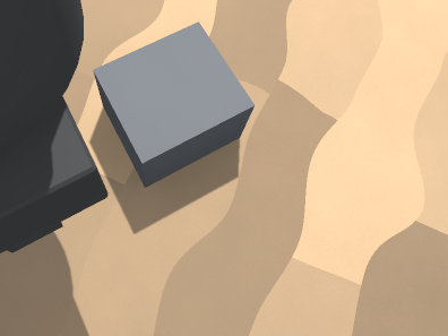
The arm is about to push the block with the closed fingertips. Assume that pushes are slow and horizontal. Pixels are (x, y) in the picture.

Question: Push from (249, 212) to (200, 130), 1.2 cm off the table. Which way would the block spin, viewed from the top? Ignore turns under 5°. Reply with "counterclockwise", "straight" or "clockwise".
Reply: counterclockwise
